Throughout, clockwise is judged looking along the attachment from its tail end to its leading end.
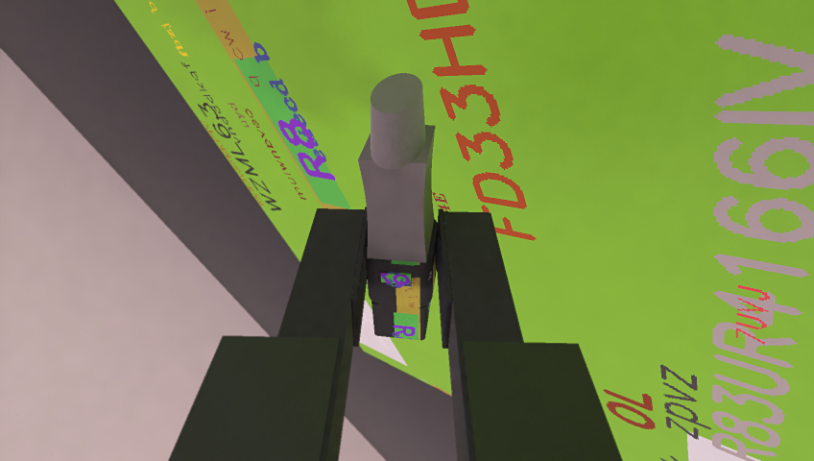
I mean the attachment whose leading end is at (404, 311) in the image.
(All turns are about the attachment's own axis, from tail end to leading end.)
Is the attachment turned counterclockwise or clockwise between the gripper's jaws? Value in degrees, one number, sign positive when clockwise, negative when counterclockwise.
+8

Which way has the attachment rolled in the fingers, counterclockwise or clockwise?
Clockwise
